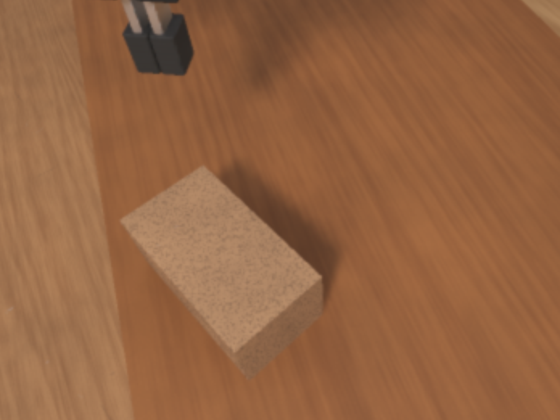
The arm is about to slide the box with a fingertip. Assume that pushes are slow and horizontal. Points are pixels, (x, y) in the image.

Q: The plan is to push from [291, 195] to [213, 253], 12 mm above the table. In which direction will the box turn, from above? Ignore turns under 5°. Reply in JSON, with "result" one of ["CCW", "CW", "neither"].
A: {"result": "CCW"}
